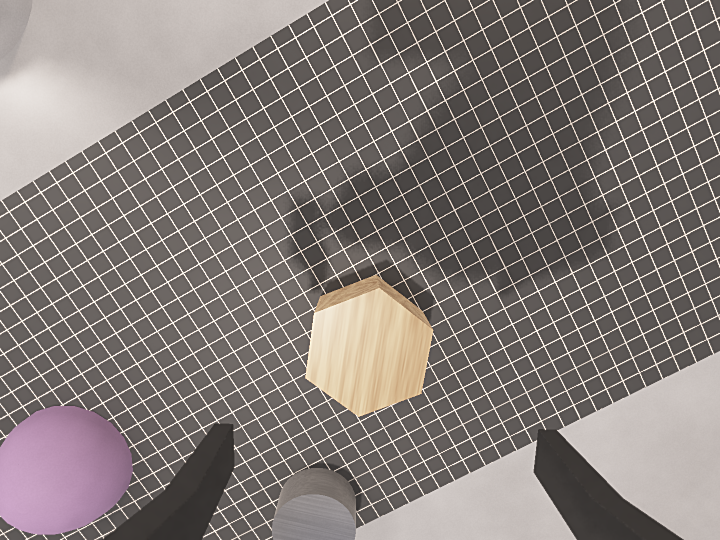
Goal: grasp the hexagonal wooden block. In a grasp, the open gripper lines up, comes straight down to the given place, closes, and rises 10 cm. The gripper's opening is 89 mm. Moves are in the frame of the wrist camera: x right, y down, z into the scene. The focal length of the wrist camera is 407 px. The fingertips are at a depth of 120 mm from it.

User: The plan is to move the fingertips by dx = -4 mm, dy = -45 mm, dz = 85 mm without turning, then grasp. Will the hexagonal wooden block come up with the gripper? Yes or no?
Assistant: No

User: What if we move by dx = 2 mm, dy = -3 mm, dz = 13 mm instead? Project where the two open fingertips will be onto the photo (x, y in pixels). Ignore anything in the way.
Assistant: (254, 420) and (525, 425)

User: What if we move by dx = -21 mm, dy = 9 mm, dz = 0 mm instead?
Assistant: (161, 477) and (464, 482)

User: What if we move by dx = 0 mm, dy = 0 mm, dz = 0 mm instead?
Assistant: (232, 446) and (534, 451)

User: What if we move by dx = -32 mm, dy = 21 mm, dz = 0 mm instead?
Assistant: (125, 516) and (428, 520)

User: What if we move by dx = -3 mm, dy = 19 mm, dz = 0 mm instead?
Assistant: (225, 510) and (526, 514)

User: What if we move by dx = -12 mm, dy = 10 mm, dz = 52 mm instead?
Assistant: (244, 417) and (454, 421)

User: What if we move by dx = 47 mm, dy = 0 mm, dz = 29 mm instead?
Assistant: (387, 411) and (629, 416)

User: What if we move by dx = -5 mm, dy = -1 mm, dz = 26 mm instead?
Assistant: (242, 411) and (489, 416)
